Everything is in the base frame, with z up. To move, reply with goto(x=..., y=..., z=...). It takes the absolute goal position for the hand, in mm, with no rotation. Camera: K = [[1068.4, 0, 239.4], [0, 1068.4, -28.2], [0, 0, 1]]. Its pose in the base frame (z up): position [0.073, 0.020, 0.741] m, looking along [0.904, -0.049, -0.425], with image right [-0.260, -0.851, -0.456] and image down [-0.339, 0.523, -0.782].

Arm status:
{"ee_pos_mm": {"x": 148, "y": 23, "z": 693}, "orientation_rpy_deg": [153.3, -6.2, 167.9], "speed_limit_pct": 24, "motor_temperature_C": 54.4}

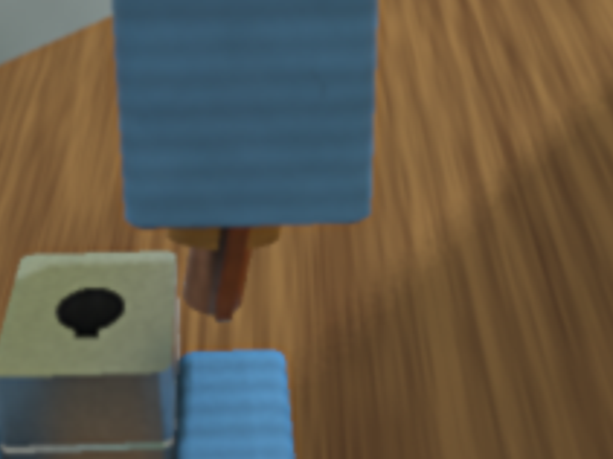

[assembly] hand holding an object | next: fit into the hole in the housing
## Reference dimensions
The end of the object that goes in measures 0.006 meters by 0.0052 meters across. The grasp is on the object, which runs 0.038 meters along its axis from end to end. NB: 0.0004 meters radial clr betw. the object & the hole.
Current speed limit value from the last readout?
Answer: 24%
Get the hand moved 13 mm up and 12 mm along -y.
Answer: goto(x=148, y=11, z=706)
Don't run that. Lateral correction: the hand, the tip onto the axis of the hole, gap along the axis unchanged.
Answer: goto(x=151, y=32, z=698)
